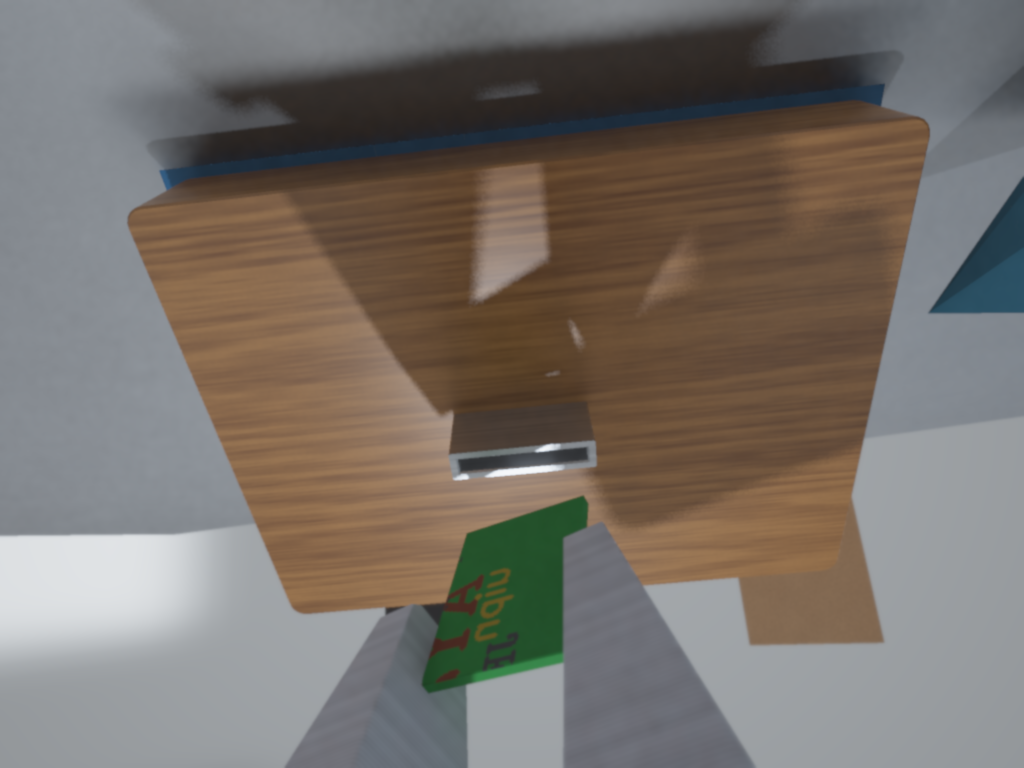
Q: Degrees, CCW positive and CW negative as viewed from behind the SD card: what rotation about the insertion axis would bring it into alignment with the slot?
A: -23°
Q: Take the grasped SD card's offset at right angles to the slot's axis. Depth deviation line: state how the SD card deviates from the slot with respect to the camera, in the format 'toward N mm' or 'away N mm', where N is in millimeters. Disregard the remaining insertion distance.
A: away 4.1 mm
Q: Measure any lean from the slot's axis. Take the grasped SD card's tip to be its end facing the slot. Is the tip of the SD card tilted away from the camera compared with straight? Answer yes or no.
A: yes
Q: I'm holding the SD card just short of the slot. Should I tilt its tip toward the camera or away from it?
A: Toward the camera.
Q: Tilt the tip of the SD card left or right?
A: Left
